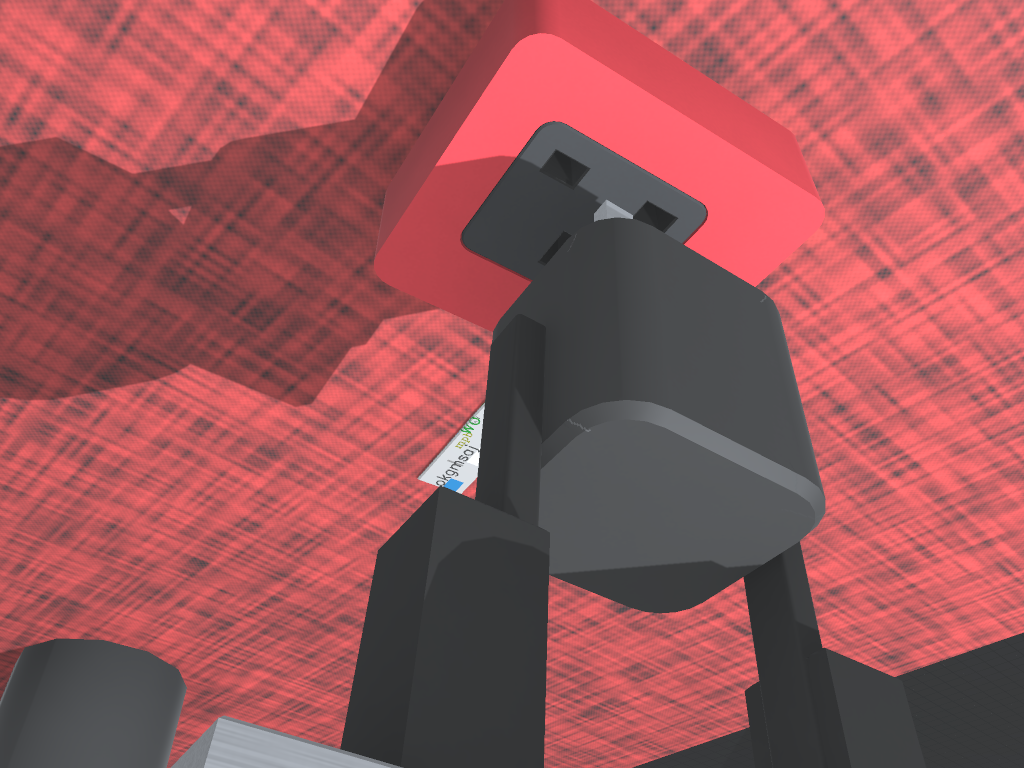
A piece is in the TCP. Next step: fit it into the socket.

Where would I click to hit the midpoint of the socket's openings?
(582, 227)

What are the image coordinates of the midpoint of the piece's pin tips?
(628, 271)

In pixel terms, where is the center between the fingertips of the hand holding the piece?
(641, 396)

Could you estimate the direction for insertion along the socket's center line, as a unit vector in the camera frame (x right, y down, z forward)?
[0.00, -0.73, 0.69]

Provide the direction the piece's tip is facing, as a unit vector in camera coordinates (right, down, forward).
[0.05, -0.70, 0.71]

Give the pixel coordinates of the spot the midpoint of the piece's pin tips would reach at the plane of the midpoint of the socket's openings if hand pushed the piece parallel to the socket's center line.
(625, 246)

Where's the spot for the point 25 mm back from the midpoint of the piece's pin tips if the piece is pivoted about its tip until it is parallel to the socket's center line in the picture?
(640, 359)

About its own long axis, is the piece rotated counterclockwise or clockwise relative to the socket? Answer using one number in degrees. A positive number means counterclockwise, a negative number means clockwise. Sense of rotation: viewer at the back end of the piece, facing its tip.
0.0

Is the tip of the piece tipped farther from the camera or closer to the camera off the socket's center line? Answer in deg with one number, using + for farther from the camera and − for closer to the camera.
+2.3

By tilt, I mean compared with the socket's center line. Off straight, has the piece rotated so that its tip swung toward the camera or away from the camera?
Away from the camera

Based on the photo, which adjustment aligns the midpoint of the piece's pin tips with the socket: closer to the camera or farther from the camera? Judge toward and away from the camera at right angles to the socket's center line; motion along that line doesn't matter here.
closer

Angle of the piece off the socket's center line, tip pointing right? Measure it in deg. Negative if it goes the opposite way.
+2.6

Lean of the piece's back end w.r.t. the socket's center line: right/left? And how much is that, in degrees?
2.6° left
